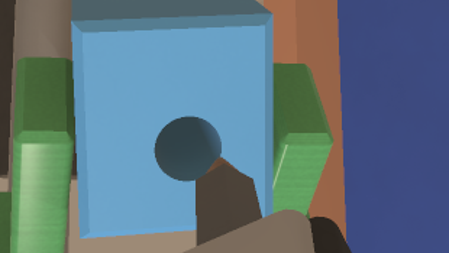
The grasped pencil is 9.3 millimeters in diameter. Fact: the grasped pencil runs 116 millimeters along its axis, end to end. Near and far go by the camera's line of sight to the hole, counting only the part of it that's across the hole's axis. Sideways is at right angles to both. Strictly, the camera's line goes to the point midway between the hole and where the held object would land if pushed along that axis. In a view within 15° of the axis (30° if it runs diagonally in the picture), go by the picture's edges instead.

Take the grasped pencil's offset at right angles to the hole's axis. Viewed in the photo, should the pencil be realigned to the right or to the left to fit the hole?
Left
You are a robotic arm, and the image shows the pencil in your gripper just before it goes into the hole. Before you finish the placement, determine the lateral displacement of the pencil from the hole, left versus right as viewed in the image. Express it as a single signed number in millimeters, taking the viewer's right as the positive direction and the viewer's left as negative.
+4.2 mm
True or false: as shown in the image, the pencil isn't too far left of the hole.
True
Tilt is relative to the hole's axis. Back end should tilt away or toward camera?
away
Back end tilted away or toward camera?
toward
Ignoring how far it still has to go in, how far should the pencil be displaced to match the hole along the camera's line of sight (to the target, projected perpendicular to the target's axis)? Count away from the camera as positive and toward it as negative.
+1.5 mm
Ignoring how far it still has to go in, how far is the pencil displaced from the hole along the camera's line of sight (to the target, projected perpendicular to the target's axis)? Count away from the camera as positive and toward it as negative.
-1.5 mm
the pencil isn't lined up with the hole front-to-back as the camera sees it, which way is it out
forward, toward the camera
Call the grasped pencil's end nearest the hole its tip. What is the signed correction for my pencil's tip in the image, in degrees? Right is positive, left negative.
-5°
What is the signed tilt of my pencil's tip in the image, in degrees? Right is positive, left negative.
5°
